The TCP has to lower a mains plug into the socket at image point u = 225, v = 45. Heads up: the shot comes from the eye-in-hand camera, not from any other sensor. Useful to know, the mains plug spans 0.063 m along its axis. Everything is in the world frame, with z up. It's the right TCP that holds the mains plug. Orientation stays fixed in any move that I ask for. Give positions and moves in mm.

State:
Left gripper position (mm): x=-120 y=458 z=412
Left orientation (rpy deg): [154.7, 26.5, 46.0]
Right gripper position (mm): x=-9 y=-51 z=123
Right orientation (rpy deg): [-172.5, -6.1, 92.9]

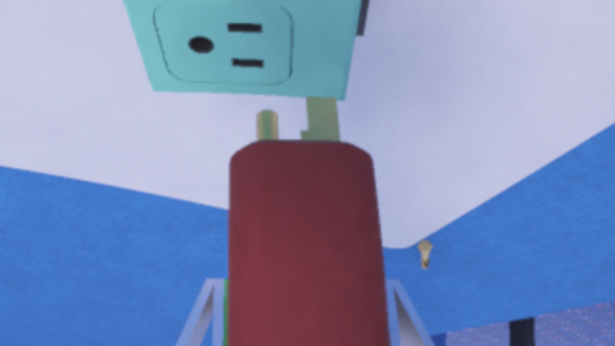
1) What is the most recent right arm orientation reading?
[-172.5, -6.1, 92.9]

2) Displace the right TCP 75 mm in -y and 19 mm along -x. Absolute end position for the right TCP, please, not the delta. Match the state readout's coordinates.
x=-28 y=-126 z=123

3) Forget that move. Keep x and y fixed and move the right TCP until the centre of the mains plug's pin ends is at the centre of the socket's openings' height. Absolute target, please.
x=-9 y=-51 z=103
